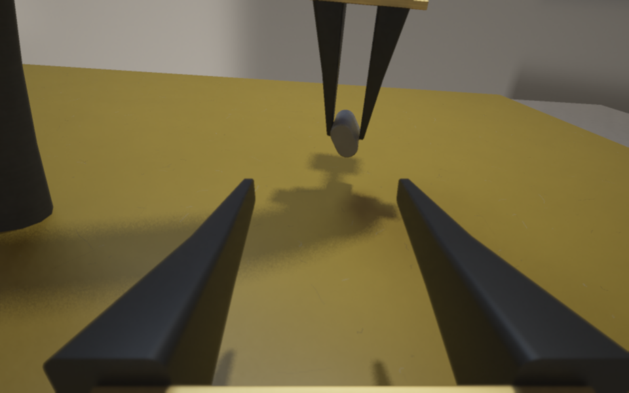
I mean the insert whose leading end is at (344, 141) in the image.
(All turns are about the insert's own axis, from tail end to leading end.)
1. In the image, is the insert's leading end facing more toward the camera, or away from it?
toward

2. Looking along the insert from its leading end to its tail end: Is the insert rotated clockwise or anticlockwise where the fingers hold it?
anticlockwise

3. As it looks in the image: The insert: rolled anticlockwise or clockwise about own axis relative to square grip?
anticlockwise
